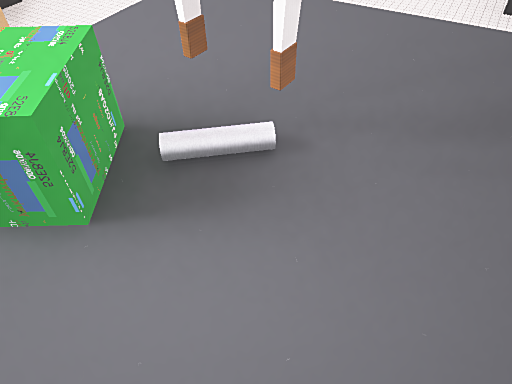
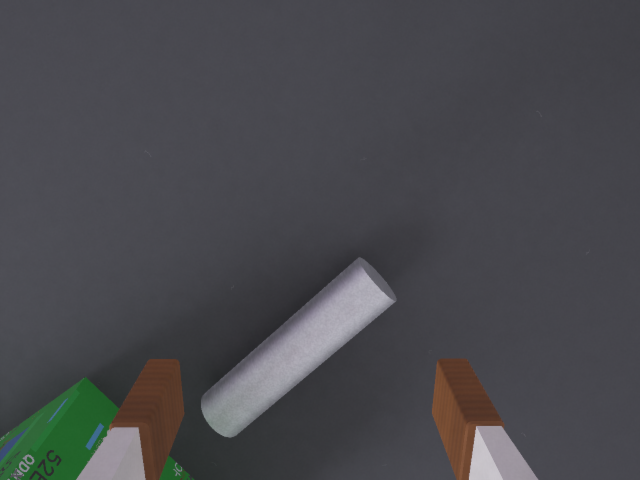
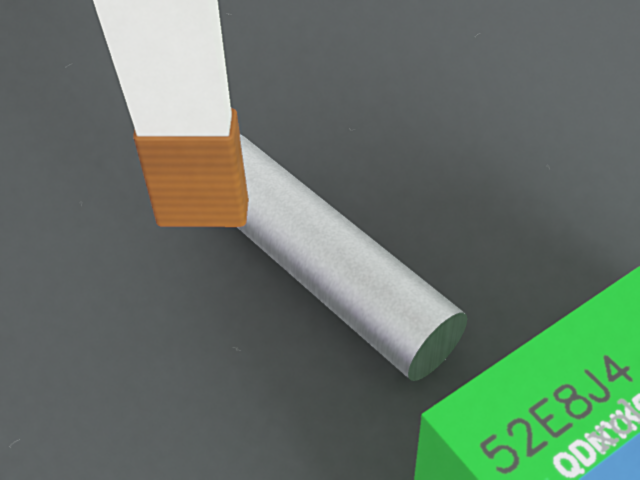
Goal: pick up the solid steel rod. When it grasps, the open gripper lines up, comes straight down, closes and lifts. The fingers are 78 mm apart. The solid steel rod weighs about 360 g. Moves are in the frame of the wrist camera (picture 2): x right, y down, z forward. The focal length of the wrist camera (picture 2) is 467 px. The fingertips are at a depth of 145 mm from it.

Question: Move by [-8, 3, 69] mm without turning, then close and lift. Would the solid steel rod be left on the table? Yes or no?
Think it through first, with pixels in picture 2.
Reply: Open fingertips: [210, 346] and [380, 346]
Their height above the table: 9 mm
Way in: clear.
The fingers overlap it by 16 mm from their tips.
Width at the pads: 43 mm
Once gripped, the pads press on it head-on.
Weight: about 360 g
Center of mass: [295, 349], 0 mm horizontally from the middle of where it's gripped
The pads can hold that.
Answer: No

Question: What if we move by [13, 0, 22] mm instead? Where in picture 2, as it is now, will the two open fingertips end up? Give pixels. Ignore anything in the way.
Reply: [236, 367] and [453, 367]

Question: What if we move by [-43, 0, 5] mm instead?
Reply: [53, 382] and [297, 381]

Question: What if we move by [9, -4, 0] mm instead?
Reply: [210, 374] and [461, 374]

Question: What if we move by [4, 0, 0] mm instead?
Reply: [193, 387] and [445, 386]
